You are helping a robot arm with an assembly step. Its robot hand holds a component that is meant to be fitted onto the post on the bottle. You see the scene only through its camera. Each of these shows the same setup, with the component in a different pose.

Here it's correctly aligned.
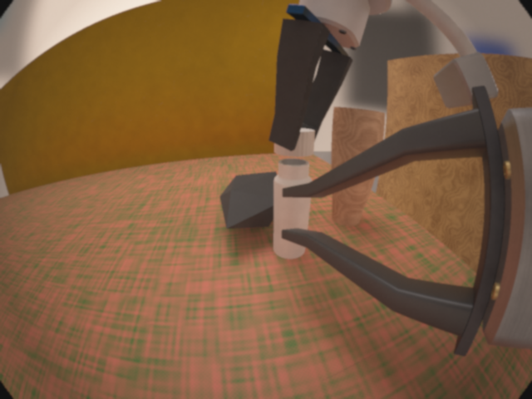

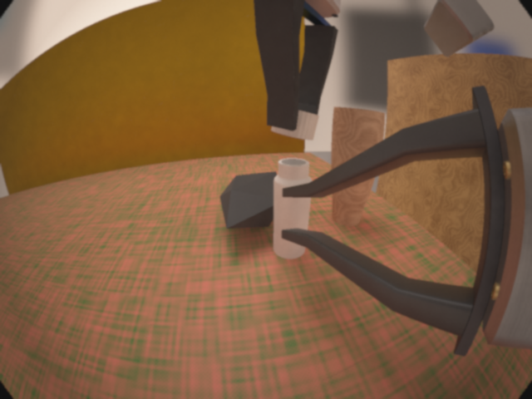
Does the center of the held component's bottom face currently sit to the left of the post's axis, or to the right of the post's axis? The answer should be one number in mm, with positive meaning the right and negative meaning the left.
-1.6
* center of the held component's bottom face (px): (292, 134)
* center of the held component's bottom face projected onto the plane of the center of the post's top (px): (291, 164)

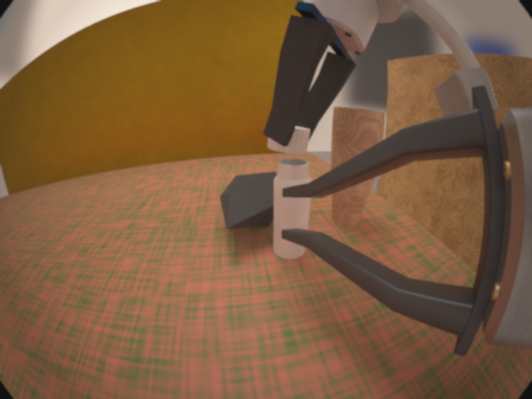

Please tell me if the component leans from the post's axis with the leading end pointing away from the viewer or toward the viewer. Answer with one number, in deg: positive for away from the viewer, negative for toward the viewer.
-1.0

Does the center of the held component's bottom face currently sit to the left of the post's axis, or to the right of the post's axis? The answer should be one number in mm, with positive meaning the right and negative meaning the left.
-5.6
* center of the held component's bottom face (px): (287, 149)
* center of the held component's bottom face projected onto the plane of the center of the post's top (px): (286, 161)

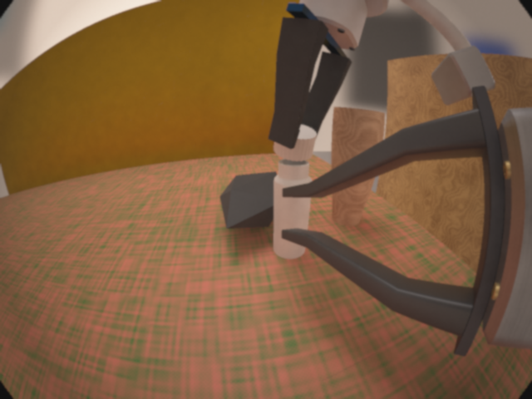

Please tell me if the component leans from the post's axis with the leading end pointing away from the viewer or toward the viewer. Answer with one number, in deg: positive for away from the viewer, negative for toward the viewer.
16.3

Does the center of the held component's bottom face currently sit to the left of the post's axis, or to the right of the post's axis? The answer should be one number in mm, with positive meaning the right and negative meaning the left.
-0.8
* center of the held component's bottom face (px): (293, 151)
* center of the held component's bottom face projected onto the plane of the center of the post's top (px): (292, 161)

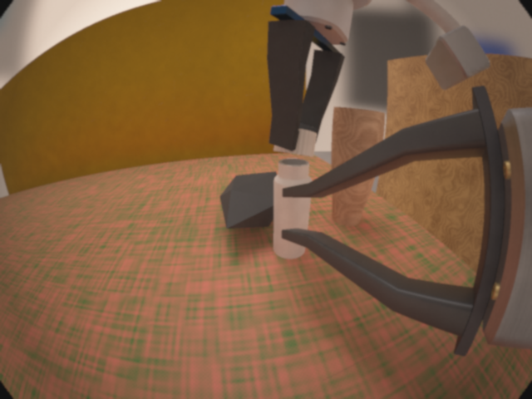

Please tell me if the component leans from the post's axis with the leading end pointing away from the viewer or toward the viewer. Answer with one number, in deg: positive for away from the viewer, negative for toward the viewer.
-12.7

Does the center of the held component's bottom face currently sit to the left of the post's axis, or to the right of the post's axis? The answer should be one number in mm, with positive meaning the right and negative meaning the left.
-0.4
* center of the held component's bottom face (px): (293, 153)
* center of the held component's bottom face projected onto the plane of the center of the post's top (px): (293, 162)

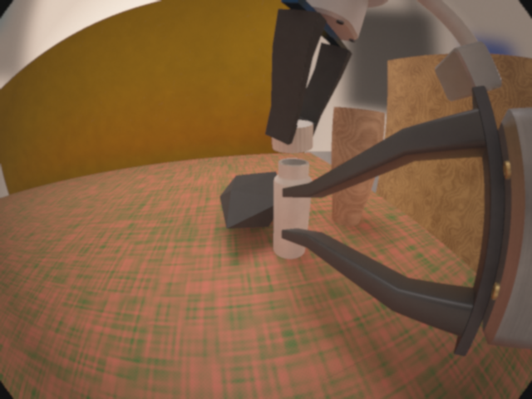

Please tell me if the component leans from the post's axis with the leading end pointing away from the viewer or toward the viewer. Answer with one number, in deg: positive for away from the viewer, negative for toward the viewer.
7.9

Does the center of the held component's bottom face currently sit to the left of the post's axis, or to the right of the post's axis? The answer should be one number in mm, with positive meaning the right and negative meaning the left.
-1.2
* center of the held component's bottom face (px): (292, 146)
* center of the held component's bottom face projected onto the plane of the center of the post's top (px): (292, 162)

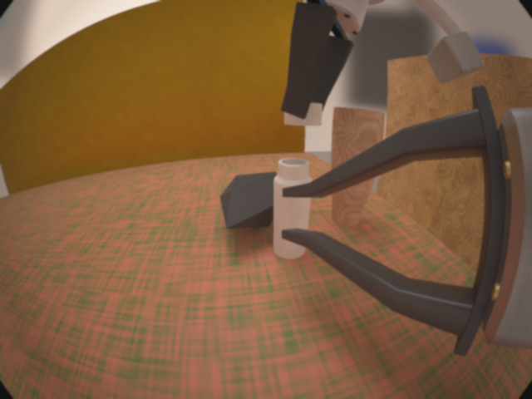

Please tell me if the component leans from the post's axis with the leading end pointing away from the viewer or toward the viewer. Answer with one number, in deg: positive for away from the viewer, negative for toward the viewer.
0.0

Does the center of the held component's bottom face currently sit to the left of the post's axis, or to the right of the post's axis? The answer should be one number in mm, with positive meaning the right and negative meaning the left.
6.7
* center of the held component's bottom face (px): (302, 124)
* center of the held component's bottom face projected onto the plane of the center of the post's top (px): (301, 157)

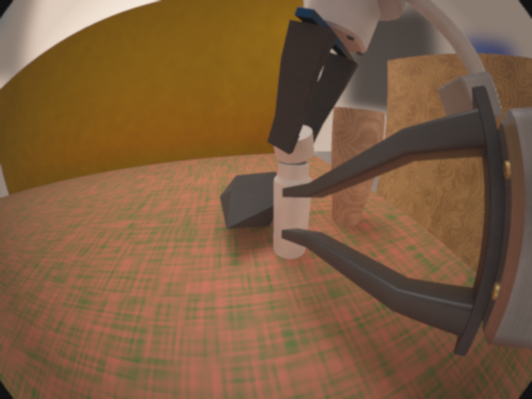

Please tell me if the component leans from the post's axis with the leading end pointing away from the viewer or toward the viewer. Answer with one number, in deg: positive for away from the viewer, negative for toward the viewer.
18.7

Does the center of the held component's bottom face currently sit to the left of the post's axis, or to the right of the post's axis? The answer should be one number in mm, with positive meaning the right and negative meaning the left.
0.7
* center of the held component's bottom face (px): (294, 152)
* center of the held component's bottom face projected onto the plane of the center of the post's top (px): (294, 161)
